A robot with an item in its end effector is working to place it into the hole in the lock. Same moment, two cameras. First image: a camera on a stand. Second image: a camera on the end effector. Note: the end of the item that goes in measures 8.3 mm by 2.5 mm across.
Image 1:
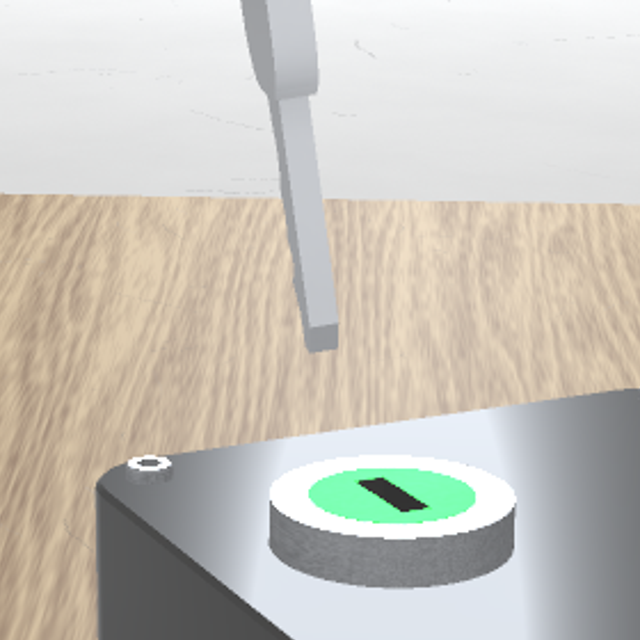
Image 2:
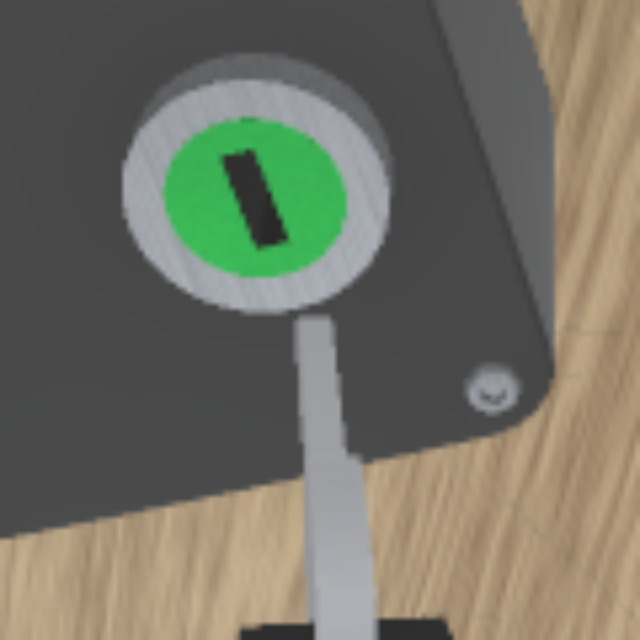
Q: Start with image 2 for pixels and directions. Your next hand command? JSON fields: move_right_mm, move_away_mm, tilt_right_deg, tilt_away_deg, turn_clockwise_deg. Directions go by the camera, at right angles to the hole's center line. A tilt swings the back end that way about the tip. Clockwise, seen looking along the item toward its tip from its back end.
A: {"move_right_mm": -6.2, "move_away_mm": -4.0, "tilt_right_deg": -8, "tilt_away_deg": -1, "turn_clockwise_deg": -18}

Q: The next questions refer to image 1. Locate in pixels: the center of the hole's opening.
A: (392, 495)

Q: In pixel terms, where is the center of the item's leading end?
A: (321, 347)

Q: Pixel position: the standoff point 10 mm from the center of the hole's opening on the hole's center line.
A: (395, 382)

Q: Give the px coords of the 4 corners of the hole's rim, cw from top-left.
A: (354, 481), (383, 477), (431, 508), (402, 513)

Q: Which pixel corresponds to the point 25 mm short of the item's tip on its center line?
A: (281, 54)

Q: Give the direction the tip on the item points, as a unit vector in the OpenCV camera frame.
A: [0.13, 0.94, 0.33]

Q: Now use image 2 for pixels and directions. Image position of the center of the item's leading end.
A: (312, 339)

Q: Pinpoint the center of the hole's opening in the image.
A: (254, 199)

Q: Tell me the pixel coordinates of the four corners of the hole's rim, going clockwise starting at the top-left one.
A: (219, 156), (253, 147), (290, 241), (256, 249)

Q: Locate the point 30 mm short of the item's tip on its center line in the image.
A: (337, 612)

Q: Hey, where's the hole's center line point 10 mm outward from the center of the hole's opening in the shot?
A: (240, 267)

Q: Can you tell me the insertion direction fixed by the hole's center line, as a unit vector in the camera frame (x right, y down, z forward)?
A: [0.12, -0.47, 0.87]

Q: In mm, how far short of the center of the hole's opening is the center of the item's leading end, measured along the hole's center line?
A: 12 mm

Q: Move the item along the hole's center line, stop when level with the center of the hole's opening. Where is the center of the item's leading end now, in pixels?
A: (325, 256)

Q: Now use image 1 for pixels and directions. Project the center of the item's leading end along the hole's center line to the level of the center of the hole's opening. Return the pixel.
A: (319, 478)

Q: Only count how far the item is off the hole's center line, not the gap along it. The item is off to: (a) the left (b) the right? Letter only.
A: a

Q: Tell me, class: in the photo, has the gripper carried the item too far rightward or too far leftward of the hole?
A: It has carried it too far leftward.

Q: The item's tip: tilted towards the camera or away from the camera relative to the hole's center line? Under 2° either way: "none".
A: none
